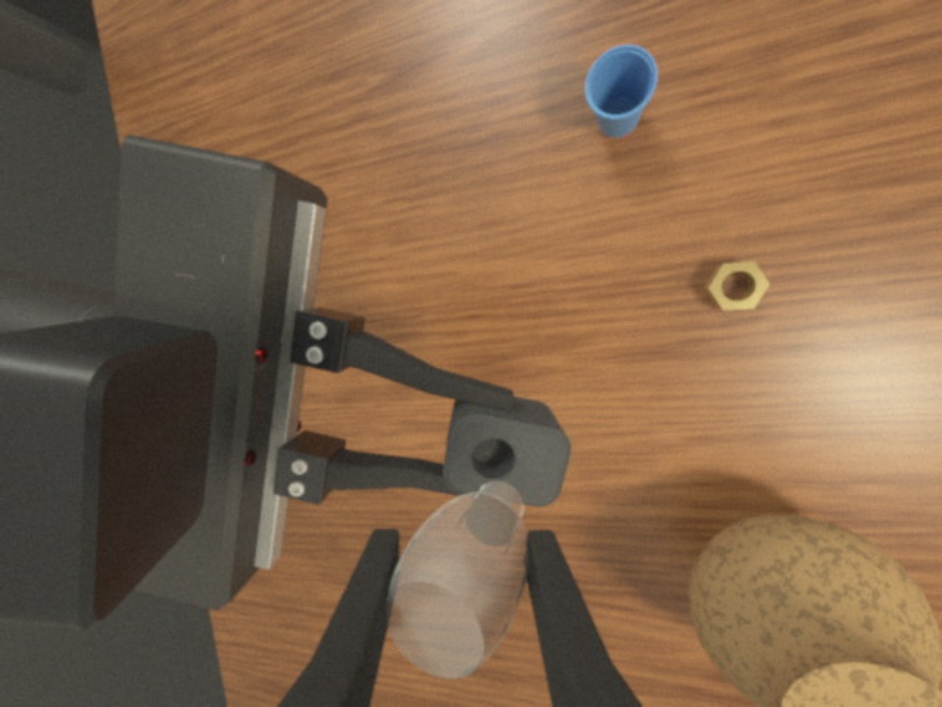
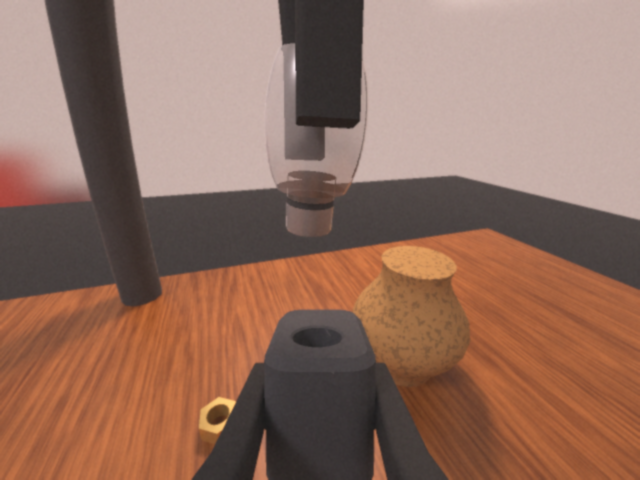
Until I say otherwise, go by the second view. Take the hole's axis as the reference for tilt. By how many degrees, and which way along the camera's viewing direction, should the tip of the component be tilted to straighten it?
20° toward the camera
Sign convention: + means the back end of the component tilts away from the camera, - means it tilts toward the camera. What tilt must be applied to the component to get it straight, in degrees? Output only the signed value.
+20
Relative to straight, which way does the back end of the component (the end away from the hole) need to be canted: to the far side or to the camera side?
Far side
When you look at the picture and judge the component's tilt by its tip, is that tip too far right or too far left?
The tip is too far left.
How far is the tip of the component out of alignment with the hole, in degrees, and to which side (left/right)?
4 degrees, left
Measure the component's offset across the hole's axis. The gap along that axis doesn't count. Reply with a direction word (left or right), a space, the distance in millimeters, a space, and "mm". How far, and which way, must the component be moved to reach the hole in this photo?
right 2.3 mm
